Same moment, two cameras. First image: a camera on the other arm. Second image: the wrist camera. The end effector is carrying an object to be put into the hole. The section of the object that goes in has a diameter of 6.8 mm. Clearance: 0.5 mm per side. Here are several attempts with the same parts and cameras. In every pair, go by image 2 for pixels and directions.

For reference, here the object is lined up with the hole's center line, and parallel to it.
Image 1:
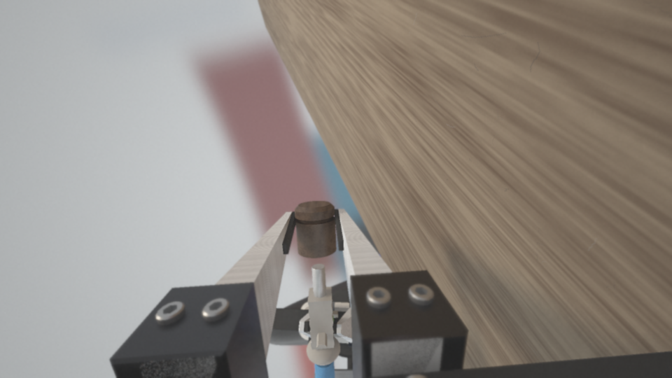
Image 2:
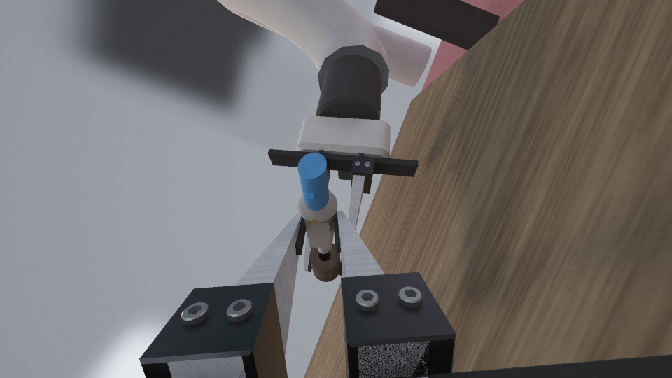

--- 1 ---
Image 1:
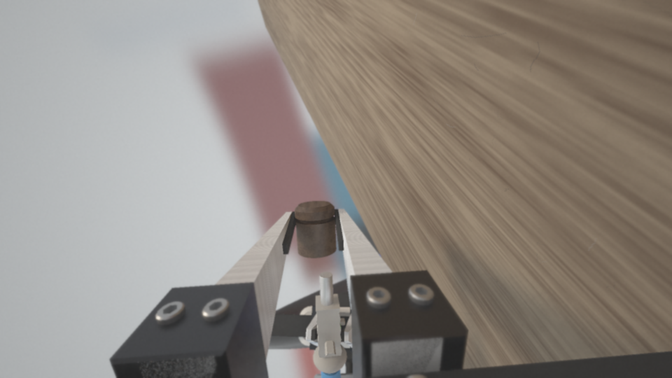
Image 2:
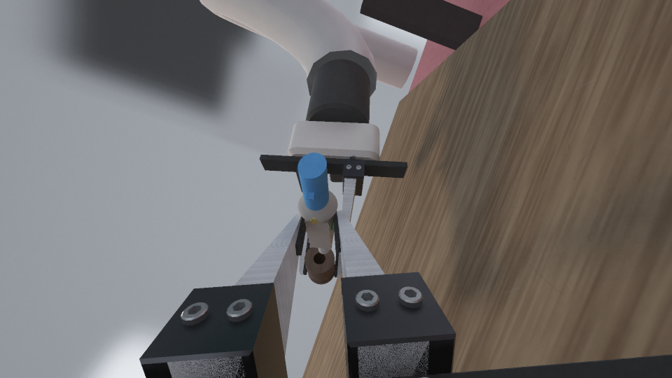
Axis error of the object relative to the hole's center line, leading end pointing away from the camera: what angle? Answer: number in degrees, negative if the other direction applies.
0
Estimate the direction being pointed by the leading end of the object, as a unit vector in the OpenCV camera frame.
[0.02, 0.62, 0.78]

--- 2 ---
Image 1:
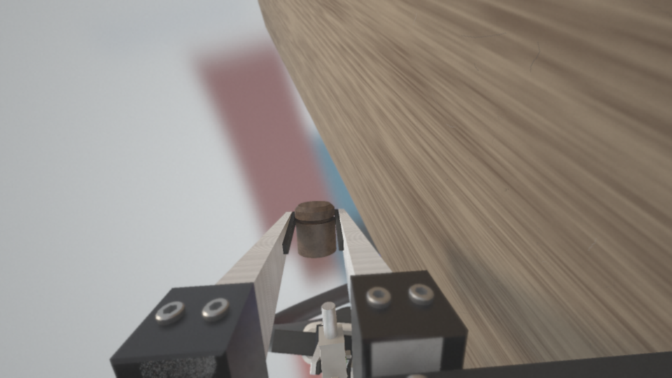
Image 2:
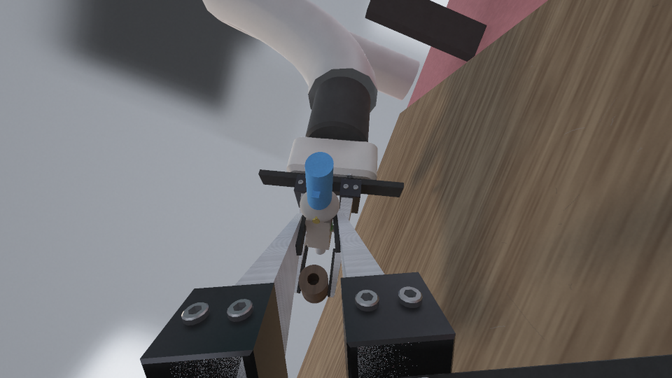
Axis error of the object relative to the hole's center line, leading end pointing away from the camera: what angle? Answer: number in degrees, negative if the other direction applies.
0
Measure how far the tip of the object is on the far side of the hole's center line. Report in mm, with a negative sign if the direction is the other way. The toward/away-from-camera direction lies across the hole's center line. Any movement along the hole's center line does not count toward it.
+8.2
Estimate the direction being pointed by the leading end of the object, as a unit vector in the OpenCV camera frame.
[-0.05, 0.63, 0.77]
